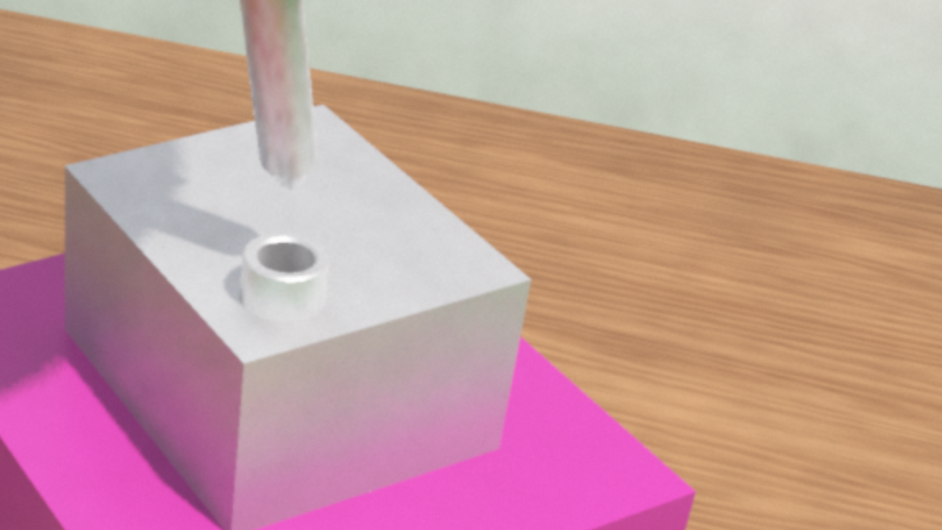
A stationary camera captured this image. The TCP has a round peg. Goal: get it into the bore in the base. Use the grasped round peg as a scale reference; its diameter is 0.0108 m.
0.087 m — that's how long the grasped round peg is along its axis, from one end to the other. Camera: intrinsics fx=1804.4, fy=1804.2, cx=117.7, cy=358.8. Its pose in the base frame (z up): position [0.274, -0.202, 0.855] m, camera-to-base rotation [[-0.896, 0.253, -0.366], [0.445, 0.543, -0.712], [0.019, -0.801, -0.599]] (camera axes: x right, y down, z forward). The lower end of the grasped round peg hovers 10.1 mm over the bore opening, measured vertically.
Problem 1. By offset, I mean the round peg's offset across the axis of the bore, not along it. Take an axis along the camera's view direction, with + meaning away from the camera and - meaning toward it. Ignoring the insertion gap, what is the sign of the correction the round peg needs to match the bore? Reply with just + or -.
-

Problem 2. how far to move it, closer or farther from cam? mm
closer, 9.1 mm

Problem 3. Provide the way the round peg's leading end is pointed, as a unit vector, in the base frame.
[-0.21, -0.04, -0.98]

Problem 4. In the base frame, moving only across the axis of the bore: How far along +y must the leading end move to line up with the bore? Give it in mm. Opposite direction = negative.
+7.7

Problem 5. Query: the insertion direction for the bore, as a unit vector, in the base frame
[0.00, 0.00, -1.00]

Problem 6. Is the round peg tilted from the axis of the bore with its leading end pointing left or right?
right

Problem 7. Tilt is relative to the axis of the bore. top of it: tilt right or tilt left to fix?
right

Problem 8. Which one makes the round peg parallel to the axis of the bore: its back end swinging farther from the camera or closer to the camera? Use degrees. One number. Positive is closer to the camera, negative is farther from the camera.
-9

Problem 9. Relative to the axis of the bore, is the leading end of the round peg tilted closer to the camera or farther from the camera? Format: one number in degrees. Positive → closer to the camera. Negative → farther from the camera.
-9

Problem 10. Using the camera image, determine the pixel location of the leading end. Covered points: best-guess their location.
[291, 183]

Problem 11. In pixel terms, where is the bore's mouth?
[286, 254]

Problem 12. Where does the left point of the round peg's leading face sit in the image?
[282, 184]

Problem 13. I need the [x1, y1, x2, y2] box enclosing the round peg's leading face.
[282, 177, 300, 190]

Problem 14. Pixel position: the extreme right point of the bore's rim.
[315, 257]

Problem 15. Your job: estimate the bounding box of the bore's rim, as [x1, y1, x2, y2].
[256, 238, 315, 271]

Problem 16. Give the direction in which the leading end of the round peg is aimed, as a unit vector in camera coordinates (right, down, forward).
[0.15, 0.70, 0.69]

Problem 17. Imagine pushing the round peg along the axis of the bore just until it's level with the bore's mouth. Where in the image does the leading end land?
[287, 228]

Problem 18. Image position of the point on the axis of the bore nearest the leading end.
[290, 209]
